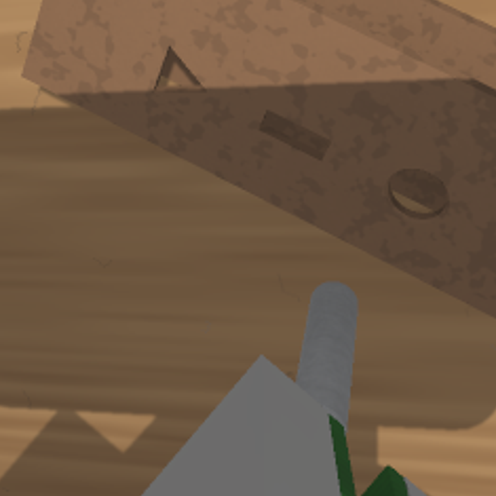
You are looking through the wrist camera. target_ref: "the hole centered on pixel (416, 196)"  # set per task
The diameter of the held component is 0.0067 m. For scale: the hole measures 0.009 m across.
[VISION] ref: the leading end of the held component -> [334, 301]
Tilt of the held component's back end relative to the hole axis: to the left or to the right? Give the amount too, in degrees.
Right, 7°
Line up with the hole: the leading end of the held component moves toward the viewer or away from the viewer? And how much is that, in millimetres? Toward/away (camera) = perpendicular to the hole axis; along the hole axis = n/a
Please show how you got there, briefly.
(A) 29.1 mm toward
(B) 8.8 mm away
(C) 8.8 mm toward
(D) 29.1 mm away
Leading end at [334, 301], hole at [416, 196]
Gap along the axis ≈ 17.3 mm
Pushed straight in, it lands at [362, 224]
Its miss has a component of 45.6 px away from the viewer
Scale that way ≈ 5.18 px/mm
Offset = 45.6 / 5.18 = 8.8 mm
Answer: C
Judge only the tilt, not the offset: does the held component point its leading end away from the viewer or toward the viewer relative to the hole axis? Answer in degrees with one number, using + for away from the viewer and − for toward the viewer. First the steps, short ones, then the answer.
If it were straight, the held component would be seen about 45° from end-on
It's seen about 29° from end-on
Its back end leans 45 - 29 = 16° toward the viewer, so its leading end points away from the viewer
Answer: 16
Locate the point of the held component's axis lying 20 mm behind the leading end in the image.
[323, 383]
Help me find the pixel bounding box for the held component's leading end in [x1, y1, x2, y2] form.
[315, 283, 353, 319]
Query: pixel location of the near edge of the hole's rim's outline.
[424, 173]
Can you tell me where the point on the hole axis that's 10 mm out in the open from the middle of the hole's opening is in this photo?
[403, 238]
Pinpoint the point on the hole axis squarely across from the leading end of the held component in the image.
[393, 273]
